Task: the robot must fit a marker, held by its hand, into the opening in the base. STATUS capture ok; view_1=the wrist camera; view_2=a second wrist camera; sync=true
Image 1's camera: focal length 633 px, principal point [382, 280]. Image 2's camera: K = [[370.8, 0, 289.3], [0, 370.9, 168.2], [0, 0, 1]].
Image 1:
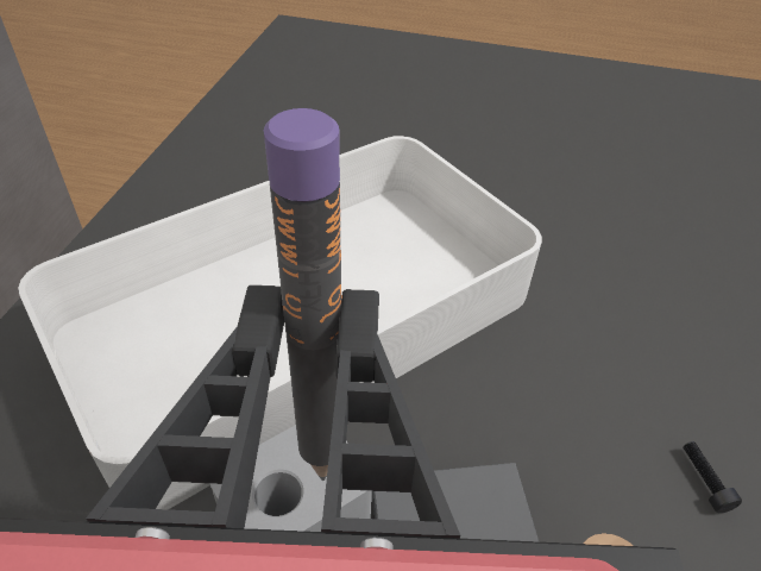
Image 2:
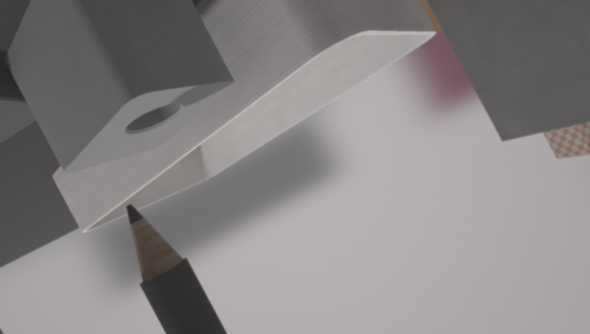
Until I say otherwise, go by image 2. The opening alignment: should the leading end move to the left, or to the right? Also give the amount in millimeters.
right, 17.1 mm
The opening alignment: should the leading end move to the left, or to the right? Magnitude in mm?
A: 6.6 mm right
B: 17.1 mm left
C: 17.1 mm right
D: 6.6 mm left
C
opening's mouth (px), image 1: [278, 492]
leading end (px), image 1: [323, 478]
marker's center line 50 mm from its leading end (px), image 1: [317, 387]
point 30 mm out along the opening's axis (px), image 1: [270, 447]
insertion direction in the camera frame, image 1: [-0.04, 0.71, 0.70]
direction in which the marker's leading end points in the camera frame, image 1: [-0.04, 0.71, 0.70]
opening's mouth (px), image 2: [155, 119]
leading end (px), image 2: [128, 205]
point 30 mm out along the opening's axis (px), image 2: [205, 211]
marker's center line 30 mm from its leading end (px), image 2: [179, 301]
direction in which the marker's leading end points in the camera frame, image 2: [-0.47, -0.88, 0.00]
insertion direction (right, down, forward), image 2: [-0.47, -0.88, 0.00]
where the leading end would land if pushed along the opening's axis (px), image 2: [97, 145]
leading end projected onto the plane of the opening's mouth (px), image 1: [324, 505]
